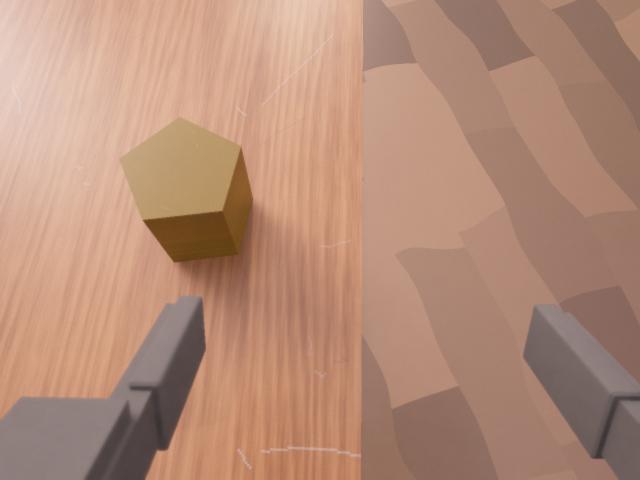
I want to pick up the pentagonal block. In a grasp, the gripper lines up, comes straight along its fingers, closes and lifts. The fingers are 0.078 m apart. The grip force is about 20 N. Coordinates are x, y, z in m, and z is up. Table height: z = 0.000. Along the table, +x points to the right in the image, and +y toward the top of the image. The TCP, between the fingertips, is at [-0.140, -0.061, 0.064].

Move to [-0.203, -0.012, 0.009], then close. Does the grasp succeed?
Yes.

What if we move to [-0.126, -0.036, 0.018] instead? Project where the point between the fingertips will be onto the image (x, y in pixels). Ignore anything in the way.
[389, 286]

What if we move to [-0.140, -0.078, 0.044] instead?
[360, 410]

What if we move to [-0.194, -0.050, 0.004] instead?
[199, 334]

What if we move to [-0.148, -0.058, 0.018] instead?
[328, 349]

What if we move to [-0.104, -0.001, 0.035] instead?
[451, 178]

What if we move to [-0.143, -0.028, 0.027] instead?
[341, 256]

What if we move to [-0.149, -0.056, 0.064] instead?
[328, 308]
